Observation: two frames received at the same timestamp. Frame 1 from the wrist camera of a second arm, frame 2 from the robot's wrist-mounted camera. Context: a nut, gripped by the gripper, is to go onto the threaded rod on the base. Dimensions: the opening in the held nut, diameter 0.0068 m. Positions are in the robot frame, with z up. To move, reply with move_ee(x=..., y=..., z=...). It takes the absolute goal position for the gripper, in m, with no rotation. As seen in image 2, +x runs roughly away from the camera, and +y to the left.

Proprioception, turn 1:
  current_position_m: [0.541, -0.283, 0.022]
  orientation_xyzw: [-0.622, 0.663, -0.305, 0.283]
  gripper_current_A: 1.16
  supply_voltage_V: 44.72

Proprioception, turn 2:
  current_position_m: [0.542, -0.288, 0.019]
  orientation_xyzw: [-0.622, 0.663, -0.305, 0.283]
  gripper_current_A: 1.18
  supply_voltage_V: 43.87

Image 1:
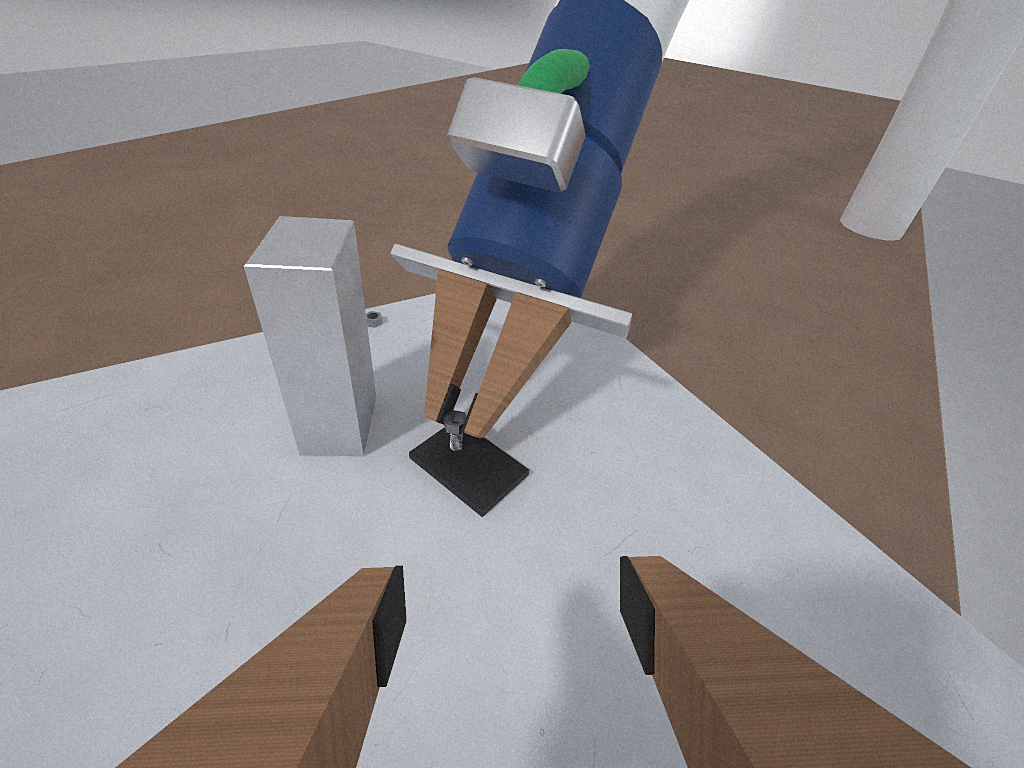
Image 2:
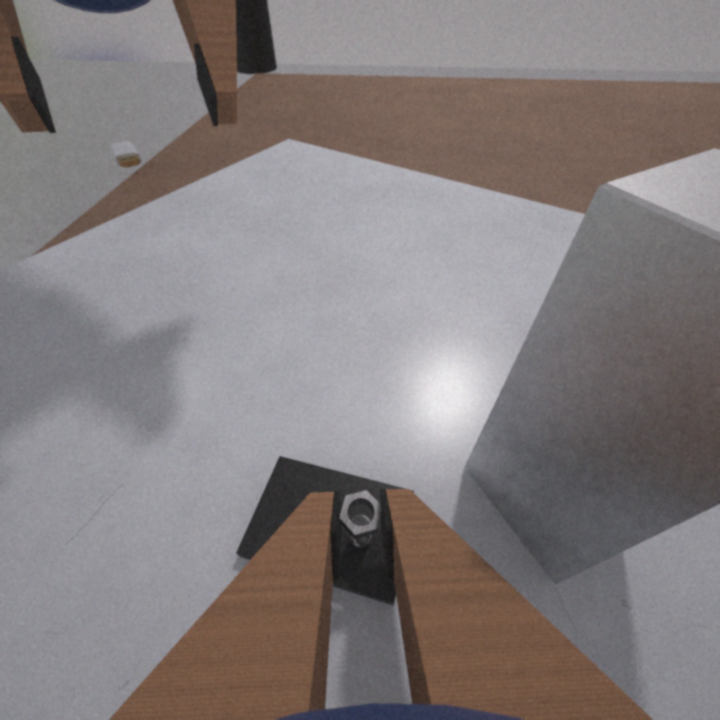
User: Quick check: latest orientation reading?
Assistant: [-0.622, 0.663, -0.305, 0.283]

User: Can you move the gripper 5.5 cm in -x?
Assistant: move_ee(x=0.487, y=-0.288, z=0.019)

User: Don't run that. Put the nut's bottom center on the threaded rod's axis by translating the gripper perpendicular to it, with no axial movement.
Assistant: move_ee(x=0.541, y=-0.288, z=0.019)
